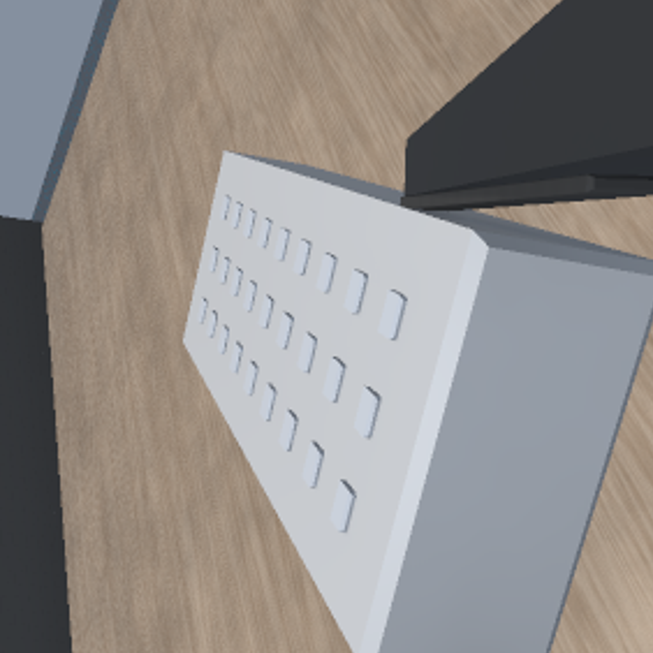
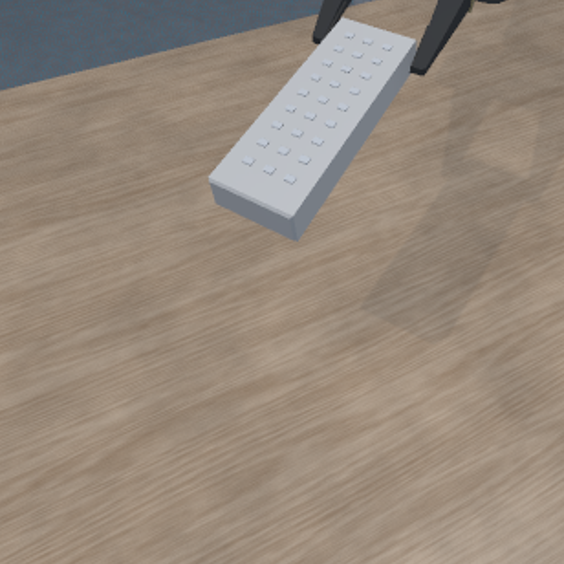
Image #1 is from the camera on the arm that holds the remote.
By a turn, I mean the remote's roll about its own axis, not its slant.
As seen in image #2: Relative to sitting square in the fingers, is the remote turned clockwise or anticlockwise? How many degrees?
9° anticlockwise

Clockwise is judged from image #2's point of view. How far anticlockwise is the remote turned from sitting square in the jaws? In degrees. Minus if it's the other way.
+9

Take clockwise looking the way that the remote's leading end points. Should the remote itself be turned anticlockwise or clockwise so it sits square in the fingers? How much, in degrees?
9° anticlockwise

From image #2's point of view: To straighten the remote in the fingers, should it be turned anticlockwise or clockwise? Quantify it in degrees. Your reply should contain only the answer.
9° clockwise
